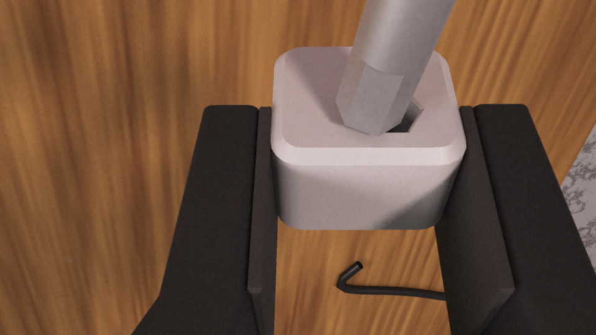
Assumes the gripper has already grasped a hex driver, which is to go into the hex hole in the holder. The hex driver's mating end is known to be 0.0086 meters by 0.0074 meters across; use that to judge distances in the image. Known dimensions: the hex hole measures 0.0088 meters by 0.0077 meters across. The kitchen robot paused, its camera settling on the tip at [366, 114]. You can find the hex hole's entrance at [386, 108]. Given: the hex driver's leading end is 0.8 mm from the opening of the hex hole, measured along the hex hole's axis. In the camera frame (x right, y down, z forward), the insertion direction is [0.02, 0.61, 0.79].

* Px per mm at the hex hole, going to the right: 7.9
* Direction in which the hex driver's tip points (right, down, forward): [-0.17, 0.64, 0.75]
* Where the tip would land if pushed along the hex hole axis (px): [366, 118]

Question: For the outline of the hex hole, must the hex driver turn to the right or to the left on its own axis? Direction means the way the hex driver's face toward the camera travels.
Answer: Right

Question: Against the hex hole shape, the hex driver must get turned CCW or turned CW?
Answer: CCW

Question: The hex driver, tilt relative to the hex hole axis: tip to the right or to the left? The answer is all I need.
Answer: Left

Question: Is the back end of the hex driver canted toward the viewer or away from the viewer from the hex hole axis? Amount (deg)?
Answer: Away, 5°

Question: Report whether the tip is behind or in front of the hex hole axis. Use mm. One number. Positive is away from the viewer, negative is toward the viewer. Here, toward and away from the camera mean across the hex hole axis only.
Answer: -2.3

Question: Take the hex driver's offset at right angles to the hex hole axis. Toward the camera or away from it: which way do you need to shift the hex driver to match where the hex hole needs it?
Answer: Away
